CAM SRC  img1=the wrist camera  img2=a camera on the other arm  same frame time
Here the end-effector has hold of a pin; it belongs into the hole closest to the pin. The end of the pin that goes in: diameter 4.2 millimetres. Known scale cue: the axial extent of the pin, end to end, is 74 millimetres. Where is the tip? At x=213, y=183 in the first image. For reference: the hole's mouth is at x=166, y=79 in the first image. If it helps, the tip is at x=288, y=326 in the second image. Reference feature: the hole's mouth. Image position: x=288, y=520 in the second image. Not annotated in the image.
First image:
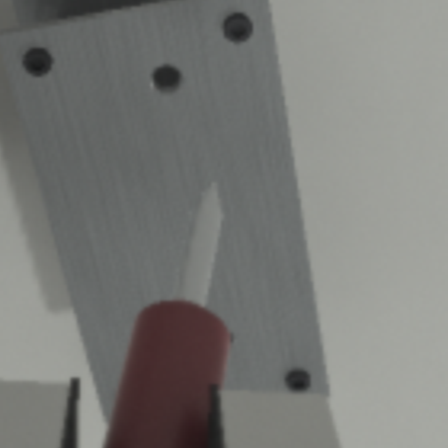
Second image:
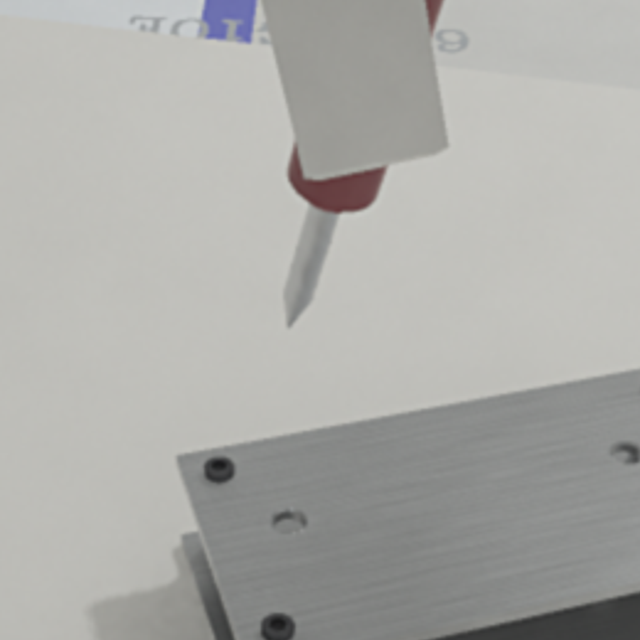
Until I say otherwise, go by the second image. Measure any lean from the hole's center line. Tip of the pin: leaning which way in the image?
Left

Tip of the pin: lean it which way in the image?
Right

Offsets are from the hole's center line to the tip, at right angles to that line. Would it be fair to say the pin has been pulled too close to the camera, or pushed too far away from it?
pushed

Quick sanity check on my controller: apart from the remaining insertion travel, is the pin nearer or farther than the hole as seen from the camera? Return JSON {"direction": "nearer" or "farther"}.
{"direction": "farther"}

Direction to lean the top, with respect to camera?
Away from the camera.

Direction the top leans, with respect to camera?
Toward the camera.
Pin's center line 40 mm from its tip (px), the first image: x=162, y=428
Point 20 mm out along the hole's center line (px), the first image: x=166, y=141
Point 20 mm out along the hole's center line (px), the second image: x=289, y=418
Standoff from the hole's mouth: 31 mm
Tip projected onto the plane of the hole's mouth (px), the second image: x=287, y=490
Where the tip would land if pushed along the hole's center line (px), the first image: x=206, y=82
